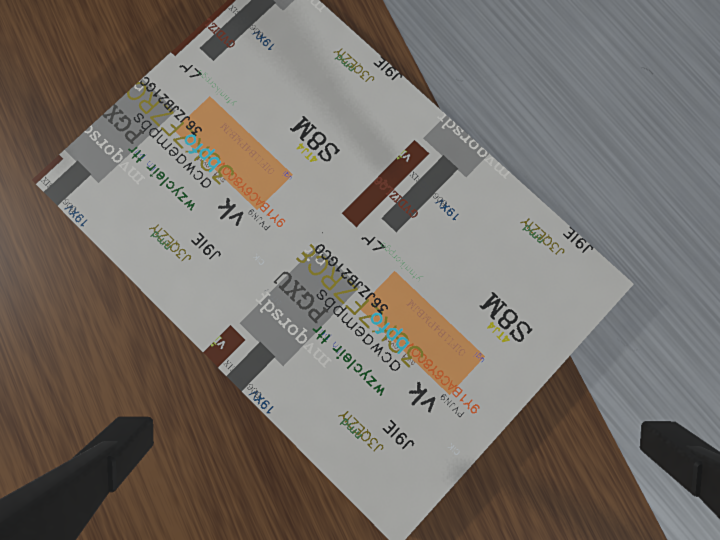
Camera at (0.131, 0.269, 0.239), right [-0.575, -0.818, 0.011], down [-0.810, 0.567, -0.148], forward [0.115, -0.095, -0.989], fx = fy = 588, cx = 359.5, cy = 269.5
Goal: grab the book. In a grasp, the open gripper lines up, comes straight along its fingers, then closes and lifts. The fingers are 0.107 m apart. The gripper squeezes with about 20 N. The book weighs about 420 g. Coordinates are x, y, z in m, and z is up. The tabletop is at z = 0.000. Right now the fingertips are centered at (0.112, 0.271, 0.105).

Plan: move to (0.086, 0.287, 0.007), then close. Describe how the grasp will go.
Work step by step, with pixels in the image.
Open fingertips: (242, 481) and (524, 483)
Their height above the table: 0.007 m
Way in: clear.
The fingers overlap it by 0.015 m from their tips.
They meet a corner or a slope.
That's too steep for friction to hold.
Answer: It slips out as the fingers close.
